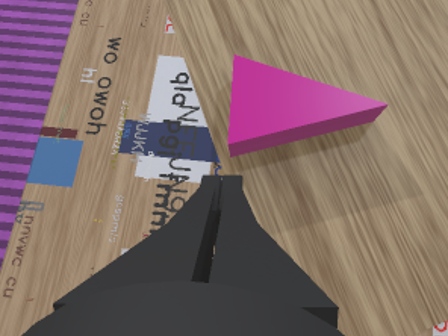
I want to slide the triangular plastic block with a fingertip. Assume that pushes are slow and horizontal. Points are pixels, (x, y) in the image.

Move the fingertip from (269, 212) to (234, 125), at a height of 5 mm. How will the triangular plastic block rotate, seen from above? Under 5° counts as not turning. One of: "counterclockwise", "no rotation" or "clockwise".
clockwise
